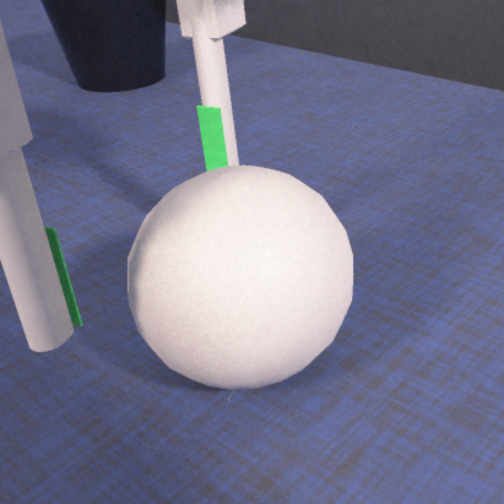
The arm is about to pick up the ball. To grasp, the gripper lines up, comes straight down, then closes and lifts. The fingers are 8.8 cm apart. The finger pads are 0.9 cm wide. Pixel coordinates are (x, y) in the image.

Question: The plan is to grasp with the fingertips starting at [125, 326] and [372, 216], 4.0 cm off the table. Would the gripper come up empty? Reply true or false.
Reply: false
